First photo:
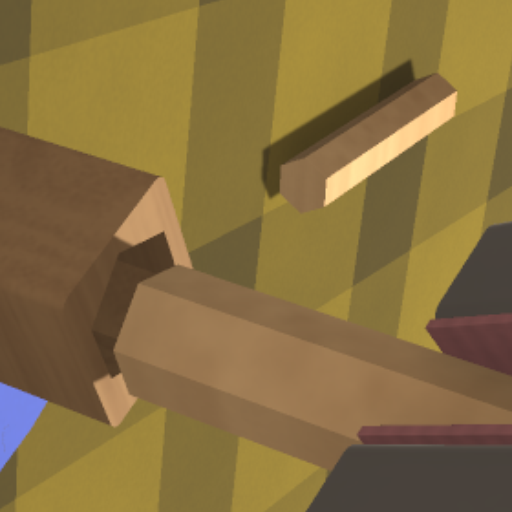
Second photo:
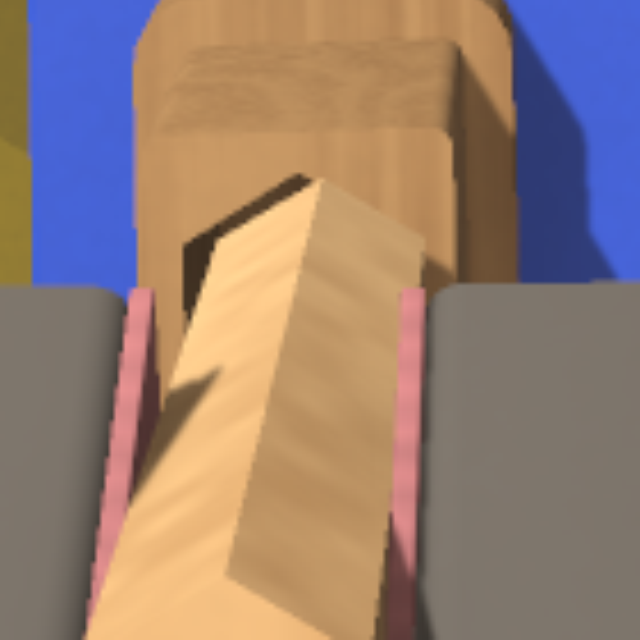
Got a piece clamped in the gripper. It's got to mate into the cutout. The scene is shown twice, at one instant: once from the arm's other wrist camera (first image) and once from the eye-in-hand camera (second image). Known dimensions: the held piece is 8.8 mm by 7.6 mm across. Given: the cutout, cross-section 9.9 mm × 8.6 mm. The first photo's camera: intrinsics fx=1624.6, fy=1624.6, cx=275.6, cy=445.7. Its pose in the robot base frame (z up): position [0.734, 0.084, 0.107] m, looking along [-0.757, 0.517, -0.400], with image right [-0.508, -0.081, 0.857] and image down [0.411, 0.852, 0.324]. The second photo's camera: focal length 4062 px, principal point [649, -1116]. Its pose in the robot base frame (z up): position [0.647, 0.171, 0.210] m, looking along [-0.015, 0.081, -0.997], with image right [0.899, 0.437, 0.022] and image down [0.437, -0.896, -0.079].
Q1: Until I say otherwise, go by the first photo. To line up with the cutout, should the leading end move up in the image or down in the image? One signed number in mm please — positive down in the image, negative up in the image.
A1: -1.1
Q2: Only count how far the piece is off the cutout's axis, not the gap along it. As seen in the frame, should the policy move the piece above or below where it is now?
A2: Above
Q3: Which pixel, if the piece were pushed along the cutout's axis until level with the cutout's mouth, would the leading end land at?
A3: [132, 322]
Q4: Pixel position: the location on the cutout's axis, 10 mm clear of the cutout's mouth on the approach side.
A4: [272, 352]
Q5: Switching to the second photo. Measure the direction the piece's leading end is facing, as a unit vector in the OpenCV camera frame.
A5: [-0.02, 0.08, 1.00]
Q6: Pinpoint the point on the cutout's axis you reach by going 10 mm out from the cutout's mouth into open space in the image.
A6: [282, 387]
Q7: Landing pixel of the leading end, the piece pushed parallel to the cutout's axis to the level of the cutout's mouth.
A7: [323, 289]
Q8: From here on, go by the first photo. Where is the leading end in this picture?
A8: [153, 329]
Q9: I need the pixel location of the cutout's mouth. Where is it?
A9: [137, 305]
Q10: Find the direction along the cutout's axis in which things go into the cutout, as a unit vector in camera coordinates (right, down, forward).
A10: [-0.86, -0.32, 0.40]
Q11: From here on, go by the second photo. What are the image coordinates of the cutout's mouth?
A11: [300, 309]
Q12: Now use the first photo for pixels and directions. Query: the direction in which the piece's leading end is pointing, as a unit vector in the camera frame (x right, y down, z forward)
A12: [-0.86, -0.32, 0.40]
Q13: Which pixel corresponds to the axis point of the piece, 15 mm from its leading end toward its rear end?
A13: [361, 403]
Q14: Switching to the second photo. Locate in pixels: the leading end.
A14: [321, 300]
